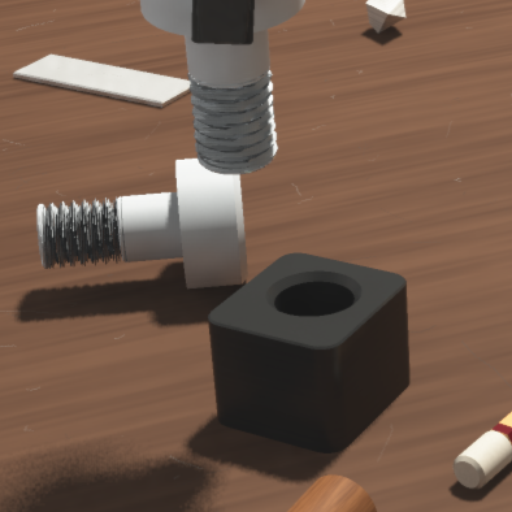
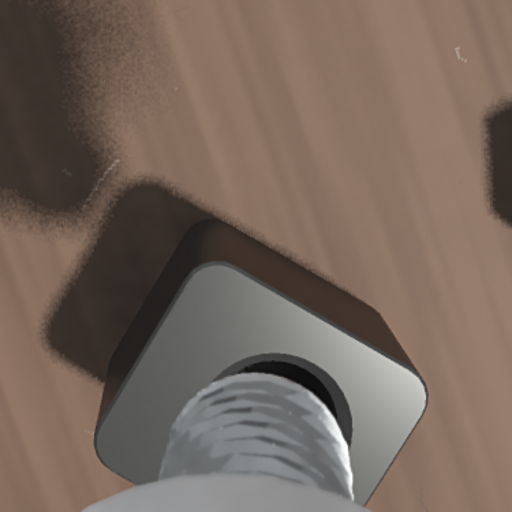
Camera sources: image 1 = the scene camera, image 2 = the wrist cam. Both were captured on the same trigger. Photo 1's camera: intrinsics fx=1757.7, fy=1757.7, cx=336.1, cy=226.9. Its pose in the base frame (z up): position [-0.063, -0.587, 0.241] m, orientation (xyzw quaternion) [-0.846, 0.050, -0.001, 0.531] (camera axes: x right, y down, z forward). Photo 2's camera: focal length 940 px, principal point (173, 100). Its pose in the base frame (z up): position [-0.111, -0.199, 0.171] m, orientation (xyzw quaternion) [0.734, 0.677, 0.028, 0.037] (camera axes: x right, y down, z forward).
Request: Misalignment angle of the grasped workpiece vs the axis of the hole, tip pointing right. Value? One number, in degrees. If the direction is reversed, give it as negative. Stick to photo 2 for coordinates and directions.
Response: 6
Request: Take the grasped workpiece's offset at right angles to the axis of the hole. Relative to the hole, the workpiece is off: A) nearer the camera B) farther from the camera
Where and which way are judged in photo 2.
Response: A
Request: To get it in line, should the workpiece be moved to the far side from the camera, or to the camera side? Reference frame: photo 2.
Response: To the far side from the camera, 17.1 mm.
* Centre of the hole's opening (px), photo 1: (313, 293)
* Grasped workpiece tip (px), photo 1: (236, 156)
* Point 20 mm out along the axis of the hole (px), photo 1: (309, 223)
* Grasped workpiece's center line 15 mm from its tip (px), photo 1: (232, 101)
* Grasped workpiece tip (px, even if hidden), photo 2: (257, 455)
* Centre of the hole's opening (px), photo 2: (273, 429)
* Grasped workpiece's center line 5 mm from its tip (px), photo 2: (255, 478)
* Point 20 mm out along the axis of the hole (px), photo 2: (287, 495)
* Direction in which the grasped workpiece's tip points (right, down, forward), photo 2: [0.12, -0.10, 0.99]
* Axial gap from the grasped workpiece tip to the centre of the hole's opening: 4.18 cm
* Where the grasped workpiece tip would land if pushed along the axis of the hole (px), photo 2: (235, 328)
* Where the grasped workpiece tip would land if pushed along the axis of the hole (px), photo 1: (249, 307)
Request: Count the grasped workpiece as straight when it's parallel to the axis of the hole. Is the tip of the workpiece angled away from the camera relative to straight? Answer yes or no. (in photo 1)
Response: yes
